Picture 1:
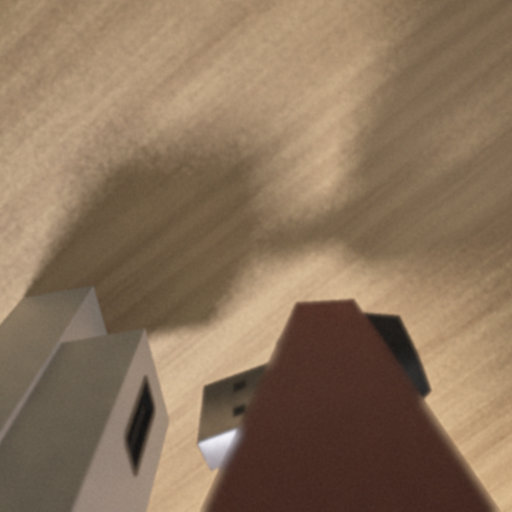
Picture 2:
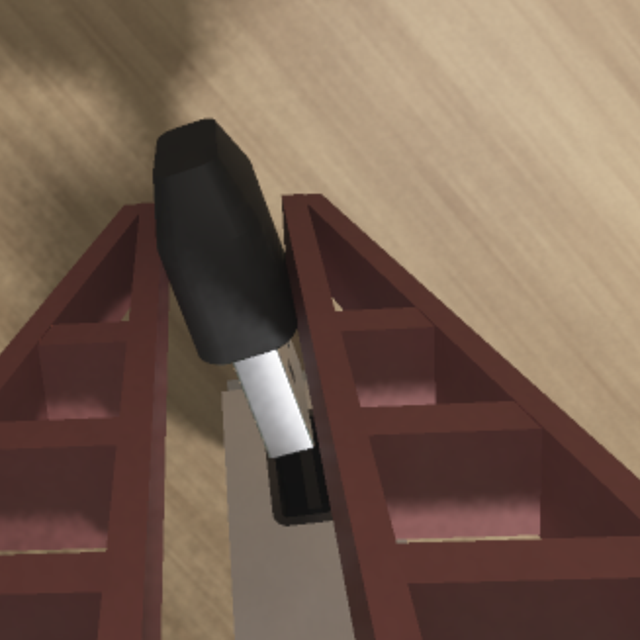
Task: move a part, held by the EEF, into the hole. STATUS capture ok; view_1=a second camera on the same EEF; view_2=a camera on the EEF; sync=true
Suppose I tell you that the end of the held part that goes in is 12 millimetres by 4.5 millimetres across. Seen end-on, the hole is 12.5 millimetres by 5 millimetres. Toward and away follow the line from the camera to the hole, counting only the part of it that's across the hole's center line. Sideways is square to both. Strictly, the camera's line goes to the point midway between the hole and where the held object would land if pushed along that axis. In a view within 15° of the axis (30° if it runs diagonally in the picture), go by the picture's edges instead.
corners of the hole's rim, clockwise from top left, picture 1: [146, 379], [153, 408], [135, 471], [125, 438]
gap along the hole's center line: 9.7 mm
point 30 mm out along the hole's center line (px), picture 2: [251, 211]
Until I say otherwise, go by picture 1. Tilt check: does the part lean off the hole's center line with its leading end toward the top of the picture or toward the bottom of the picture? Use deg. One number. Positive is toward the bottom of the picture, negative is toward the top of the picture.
+10
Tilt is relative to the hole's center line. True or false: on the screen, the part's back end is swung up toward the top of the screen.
True
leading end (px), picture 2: [286, 409]
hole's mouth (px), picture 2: [299, 463]
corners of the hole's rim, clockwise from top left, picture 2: [270, 420], [313, 415], [332, 512], [282, 518]
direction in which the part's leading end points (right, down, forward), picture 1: [-0.94, 0.35, 0.04]
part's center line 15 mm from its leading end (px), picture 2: [236, 278]
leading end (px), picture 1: [205, 426]
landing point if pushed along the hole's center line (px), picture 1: [135, 437]
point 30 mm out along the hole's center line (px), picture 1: [353, 388]
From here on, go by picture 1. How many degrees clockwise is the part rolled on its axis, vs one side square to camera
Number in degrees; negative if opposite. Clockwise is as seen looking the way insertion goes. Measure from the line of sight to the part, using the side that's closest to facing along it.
-34
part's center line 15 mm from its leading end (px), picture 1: [311, 388]
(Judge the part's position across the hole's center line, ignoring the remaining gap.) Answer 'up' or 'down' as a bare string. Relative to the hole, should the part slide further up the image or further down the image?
up
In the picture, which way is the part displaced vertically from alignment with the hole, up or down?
Down
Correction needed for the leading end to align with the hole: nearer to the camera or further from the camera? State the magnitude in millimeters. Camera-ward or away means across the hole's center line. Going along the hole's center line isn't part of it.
2.7 mm further
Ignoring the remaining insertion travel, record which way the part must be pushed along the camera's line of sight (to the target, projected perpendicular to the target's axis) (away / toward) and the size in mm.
Away, 2.7 mm
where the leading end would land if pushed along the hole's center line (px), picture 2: [301, 489]
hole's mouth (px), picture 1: [140, 422]
